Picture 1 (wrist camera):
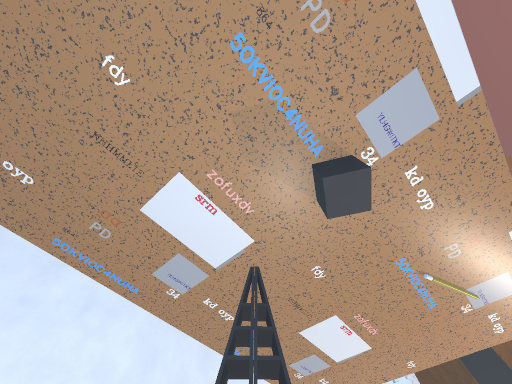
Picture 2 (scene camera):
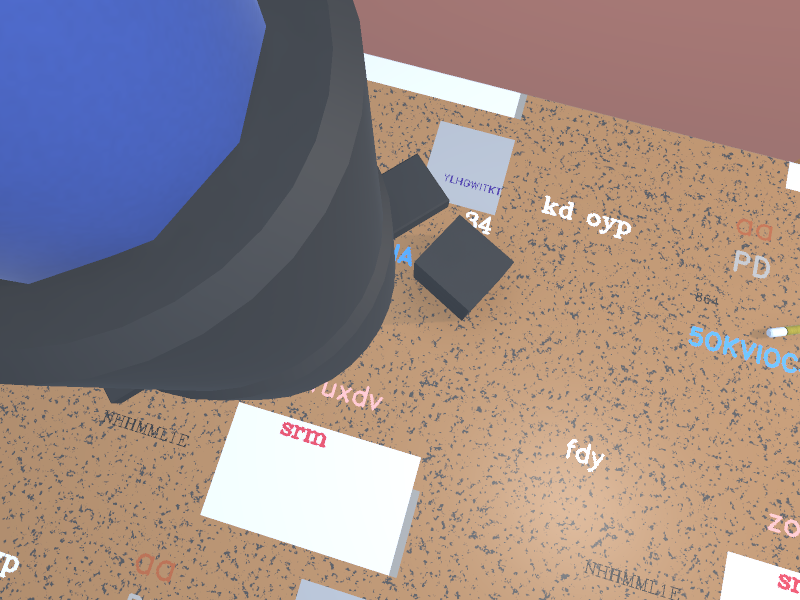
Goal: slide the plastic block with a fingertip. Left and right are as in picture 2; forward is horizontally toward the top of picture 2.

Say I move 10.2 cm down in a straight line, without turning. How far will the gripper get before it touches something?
All the way
